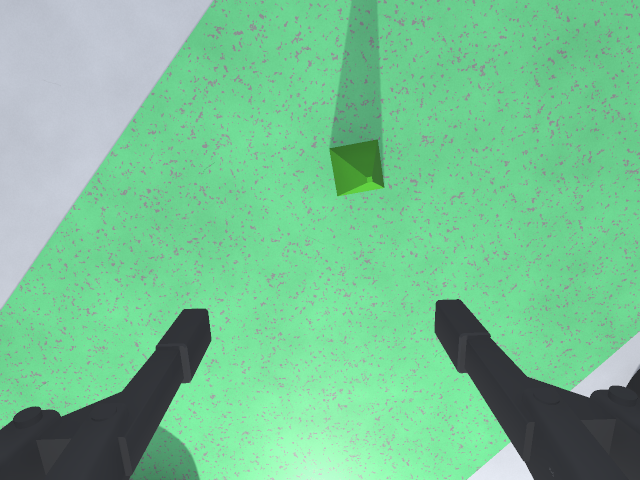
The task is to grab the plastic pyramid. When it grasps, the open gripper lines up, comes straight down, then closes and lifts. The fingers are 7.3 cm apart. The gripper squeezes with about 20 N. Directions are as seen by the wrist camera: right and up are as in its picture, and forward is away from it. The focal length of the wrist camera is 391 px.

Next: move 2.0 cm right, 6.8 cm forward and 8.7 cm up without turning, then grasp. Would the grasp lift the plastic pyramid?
No

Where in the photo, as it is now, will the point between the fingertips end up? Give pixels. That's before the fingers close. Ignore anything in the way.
(361, 118)

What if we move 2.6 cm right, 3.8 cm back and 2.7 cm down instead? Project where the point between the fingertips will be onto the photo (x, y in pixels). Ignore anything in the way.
(435, 471)

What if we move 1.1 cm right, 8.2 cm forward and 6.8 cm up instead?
(342, 162)
